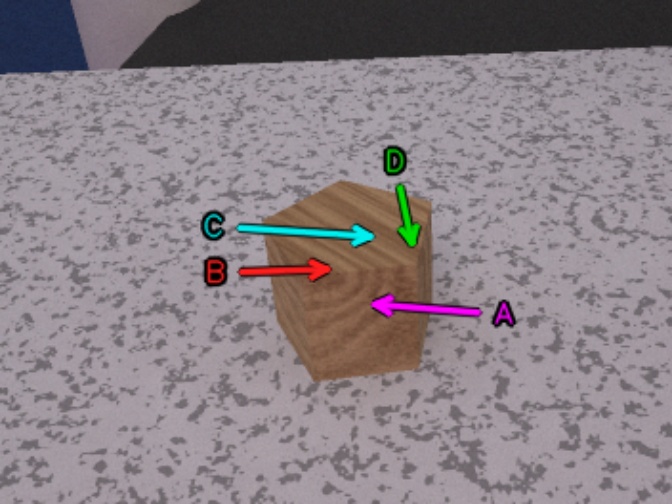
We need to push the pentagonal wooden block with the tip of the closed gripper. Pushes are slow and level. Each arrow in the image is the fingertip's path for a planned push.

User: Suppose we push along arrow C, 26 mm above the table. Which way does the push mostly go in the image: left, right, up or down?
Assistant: right

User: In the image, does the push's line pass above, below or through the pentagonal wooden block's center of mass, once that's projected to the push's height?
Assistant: Above it

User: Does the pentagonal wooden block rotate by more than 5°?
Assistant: Yes.
